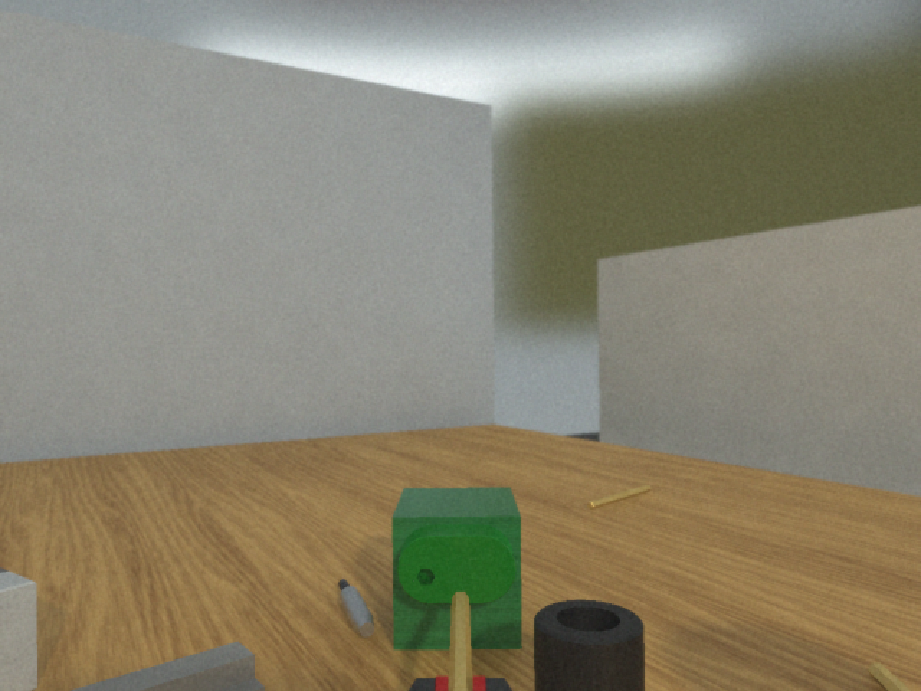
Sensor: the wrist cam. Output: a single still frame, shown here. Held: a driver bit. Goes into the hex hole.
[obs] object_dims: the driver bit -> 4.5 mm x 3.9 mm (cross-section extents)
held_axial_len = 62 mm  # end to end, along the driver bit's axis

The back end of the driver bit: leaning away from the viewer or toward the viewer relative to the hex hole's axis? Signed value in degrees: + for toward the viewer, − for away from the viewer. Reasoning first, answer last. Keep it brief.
Tip at (460, 598)
30 mm back along its center line: (460, 650)
If it were straight, that would be at (460, 650)
The difference has a component of 0.0 px toward the viewer
At about 4.73 px/mm, that's 0.0 / 4.73 = 0.0 mm
Its back end leans asin(0.0 / 30) = 0° that way
Answer: 0
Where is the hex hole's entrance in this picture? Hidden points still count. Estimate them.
(425, 576)
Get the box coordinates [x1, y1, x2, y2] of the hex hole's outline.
[417, 568, 434, 585]
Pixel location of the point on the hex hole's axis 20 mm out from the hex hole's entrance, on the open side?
(421, 603)
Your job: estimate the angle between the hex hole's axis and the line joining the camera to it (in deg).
19
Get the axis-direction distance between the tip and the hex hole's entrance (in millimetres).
17.0
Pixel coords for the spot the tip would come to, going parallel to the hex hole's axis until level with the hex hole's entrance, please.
(460, 576)
